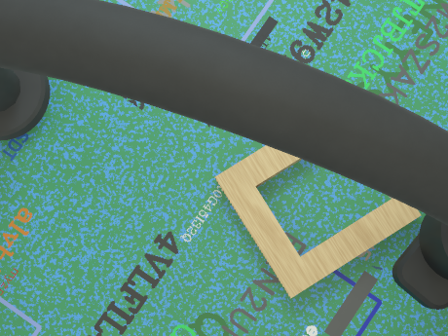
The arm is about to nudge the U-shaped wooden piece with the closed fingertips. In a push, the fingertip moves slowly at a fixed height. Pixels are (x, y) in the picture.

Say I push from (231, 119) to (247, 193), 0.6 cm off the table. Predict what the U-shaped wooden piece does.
It slides, and turns counterclockwise by about 15° (seen from above).
